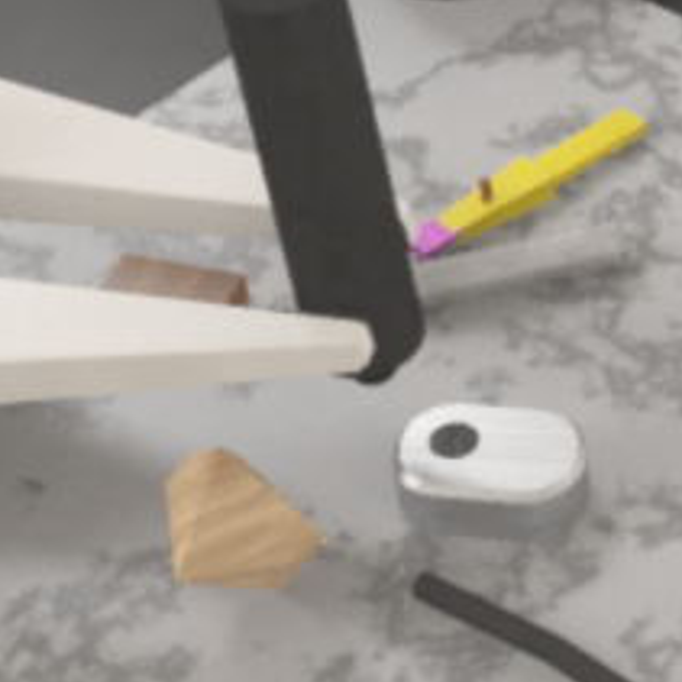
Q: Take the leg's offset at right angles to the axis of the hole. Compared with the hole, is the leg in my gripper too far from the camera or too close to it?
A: It's too far from the camera.
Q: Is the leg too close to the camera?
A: No.
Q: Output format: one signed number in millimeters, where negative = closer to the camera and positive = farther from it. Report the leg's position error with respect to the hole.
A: 8.5
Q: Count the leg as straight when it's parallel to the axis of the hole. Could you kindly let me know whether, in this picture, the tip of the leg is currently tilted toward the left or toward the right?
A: The tip is tilted toward the right.
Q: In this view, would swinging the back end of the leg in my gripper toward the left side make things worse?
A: Yes
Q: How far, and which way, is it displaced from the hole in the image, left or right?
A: 13.9 mm left
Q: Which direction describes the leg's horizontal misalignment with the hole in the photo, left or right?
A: Left
